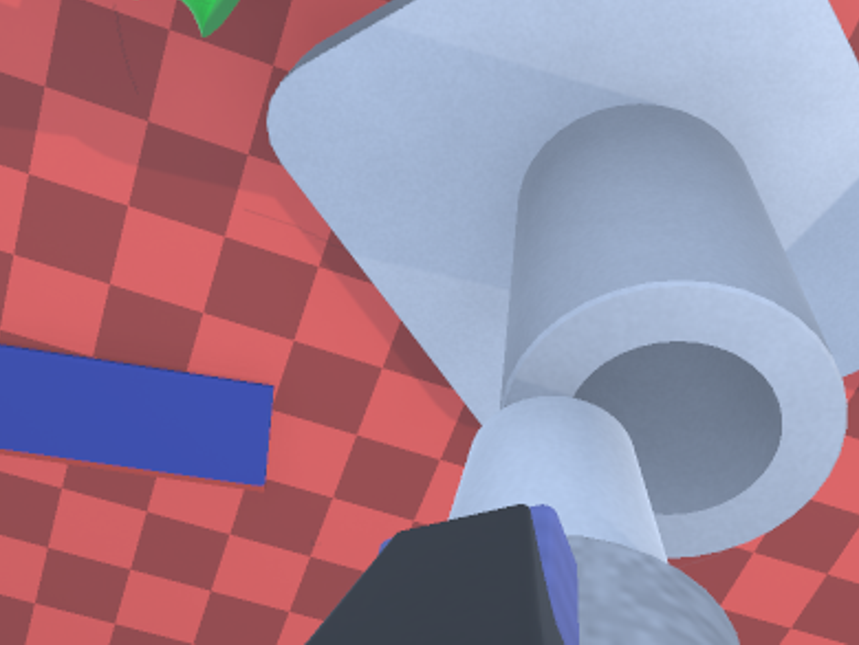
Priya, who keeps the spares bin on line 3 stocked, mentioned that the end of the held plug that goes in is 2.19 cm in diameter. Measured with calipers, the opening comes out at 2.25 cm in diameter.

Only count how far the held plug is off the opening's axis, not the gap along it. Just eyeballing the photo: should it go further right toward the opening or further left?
It should go further right.

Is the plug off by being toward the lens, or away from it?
Away from the lens, 2.9 mm.

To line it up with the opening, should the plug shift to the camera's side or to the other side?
the camera's side
